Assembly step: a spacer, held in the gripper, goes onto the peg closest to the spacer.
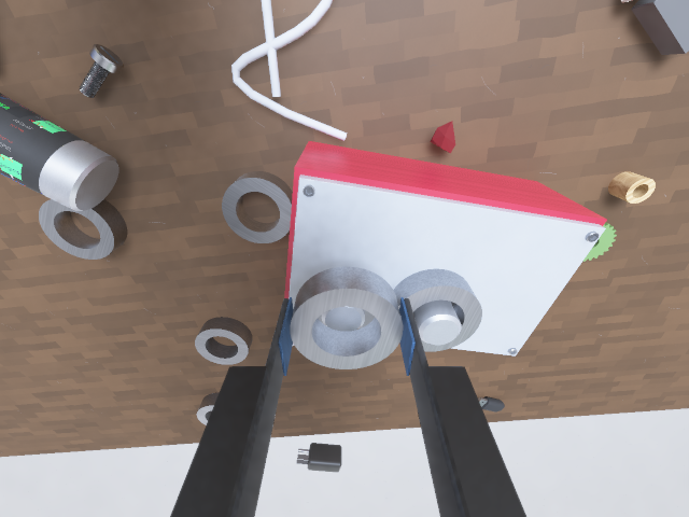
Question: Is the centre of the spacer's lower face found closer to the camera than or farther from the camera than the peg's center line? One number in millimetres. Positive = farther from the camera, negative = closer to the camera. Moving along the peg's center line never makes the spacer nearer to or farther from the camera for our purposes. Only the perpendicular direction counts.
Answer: -11.6
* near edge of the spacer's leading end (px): (346, 266)
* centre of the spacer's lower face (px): (346, 308)
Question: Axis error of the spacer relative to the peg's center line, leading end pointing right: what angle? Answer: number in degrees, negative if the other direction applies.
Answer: 0
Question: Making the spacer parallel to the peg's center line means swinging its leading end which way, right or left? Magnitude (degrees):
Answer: 0 degrees
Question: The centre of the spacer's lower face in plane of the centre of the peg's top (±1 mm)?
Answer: no
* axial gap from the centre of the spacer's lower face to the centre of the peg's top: 3.5 mm
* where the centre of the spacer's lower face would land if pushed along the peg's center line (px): (346, 304)
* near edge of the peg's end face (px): (343, 306)
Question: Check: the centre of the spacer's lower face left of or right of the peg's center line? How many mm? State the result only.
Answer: 1.5 mm right
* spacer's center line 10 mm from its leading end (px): (346, 322)
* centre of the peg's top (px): (343, 320)
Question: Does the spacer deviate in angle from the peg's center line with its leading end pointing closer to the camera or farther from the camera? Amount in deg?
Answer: 0 degrees
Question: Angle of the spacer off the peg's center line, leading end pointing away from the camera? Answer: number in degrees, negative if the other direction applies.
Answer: 0
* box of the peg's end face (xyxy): [325, 306, 361, 333]
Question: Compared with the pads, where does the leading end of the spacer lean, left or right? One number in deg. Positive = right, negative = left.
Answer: 0
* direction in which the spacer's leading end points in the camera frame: [-0.01, -0.53, 0.85]
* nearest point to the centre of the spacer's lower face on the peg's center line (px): (343, 325)
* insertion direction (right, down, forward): [0.00, -0.53, 0.85]
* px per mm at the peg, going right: 1.8
